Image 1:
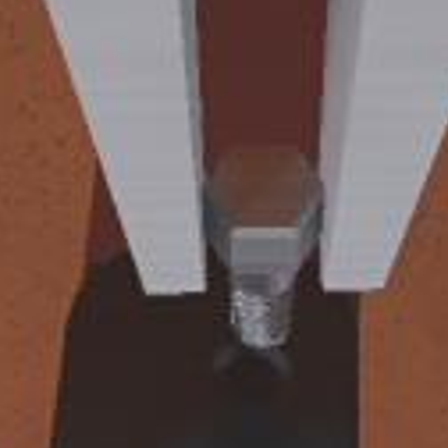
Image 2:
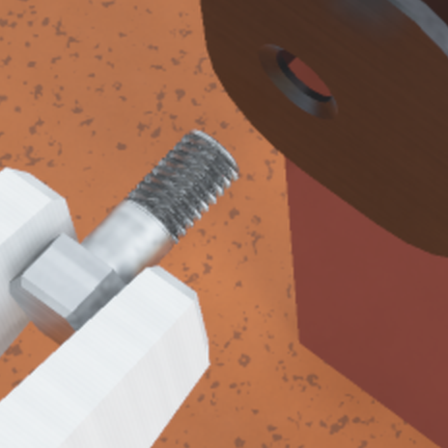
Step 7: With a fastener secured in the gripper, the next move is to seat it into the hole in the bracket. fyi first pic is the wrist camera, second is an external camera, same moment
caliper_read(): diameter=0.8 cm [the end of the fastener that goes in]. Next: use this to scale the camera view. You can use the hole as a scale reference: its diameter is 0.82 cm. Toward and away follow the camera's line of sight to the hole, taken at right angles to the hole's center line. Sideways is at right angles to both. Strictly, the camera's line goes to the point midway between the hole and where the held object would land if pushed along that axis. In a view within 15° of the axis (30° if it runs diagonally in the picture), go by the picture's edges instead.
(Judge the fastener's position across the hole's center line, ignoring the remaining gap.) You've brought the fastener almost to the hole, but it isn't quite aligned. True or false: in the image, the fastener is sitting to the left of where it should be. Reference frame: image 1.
False
